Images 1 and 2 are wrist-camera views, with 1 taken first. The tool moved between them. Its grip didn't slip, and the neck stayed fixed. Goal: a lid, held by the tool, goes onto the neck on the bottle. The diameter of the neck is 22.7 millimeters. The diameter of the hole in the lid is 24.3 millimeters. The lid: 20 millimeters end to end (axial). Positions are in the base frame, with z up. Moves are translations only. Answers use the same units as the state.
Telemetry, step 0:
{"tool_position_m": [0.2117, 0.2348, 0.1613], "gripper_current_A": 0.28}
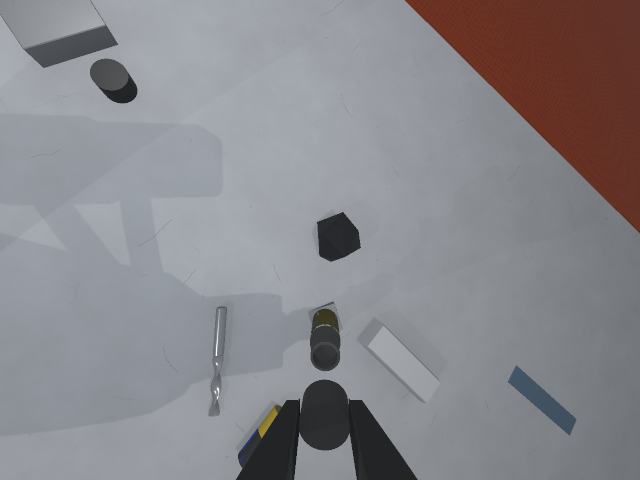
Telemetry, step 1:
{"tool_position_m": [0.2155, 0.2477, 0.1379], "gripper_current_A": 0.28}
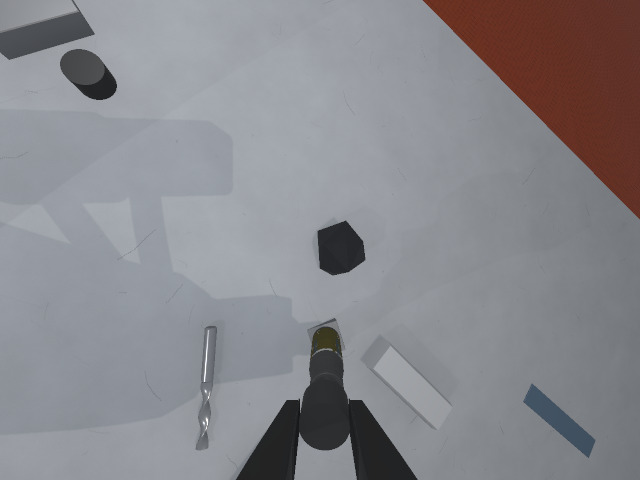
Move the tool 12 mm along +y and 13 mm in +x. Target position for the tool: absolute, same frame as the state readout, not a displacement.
[0.2285, 0.2597, 0.1379]

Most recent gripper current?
0.28 A
